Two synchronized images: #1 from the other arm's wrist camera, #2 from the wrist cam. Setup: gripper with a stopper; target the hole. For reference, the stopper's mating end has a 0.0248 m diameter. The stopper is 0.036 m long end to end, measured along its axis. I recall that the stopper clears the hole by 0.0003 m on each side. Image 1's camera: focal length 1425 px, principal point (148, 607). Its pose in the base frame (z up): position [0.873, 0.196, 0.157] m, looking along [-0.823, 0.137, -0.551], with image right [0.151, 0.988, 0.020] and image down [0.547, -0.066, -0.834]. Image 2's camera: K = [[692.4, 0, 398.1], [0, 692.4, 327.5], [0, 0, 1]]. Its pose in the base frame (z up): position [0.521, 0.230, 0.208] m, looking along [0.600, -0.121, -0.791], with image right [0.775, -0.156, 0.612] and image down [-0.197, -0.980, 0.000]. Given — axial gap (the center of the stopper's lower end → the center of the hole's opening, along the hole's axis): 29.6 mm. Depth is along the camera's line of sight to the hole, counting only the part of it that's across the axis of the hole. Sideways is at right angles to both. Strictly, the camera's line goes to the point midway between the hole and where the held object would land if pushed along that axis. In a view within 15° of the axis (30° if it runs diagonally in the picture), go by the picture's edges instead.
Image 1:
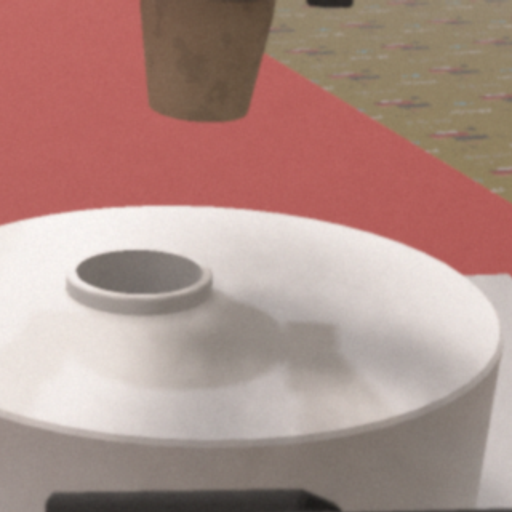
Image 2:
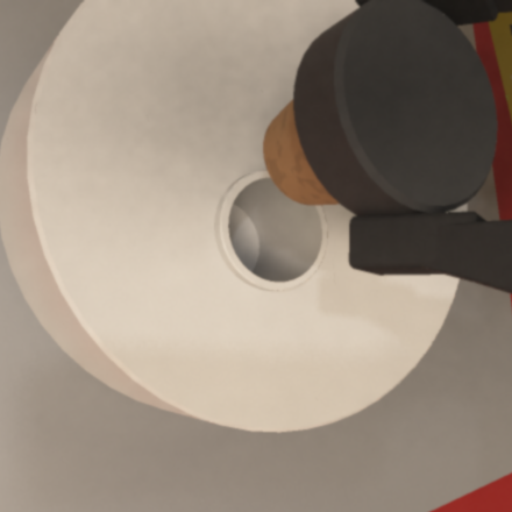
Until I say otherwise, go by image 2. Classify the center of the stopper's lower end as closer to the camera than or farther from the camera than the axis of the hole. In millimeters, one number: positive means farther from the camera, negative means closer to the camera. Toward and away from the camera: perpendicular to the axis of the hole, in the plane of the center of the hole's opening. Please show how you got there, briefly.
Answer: Image 2: leading end at (305, 157), hole at (277, 230)
Image 1: leading end at (198, 107), hole at (139, 271)
Let g be the gap along the axis, d the offset away from image 2's camera, and s the offset downward in image 2
s ≈ -13.0 mm
In image 2 it looks 9.1 mm out along the axis: 0.48 g + 0.87 d + 0.07 s = 9.1
In image 1 it looks 30.9 mm out along the axis: 0.94 g - 0.33 d - 0.11 s = 30.9
Solving: g = 29.6 mm, d = -4.9 mm
So: -4.9

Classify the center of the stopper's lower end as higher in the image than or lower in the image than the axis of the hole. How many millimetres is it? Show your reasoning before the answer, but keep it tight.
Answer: Leading end at (305, 157), hole at (277, 230)
Gap along the axis ≈ 29.6 mm
Pushed straight in, it lands at (241, 182)
Its miss has a component of 56.2 px up in the image
Scale that way ≈ 4.32 px/mm
Offset = 56.2 / 4.32 = 13.0 mm
So: higher, 13.0 mm

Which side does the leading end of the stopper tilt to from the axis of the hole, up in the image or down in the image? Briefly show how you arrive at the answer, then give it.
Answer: Leading end at (305, 157)
30 mm back along its center line: (402, 114)
If it were straight, that would be at (397, 122)
The difference has a component of 6.2 px up in the image
At about 6.26 px/mm, that's 6.2 / 6.26 = 1.0 mm
Its back end leans asin(1.0 / 30) = 2° that way, so its leading end points down in the image
So: down

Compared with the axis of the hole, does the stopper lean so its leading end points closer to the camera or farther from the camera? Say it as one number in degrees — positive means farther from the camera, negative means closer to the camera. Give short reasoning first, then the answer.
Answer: If it were straight, the stopper would be seen about 33° from end-on
It's seen about 36° from end-on
Its back end leans 36 - 33 = 3° farther from the camera, so its leading end points closer to the camera
So: -3
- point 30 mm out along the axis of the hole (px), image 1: (142, 116)
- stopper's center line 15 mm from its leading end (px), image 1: (205, 25)
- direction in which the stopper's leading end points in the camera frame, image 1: [-0.07, 0.81, 0.58]
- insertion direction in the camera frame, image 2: [-0.61, 0.00, 0.79]
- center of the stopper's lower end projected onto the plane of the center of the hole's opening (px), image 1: (192, 257)

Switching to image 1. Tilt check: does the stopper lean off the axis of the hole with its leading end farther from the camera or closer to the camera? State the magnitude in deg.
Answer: farther, 2°

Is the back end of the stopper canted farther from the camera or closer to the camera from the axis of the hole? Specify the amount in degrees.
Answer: closer, 2°
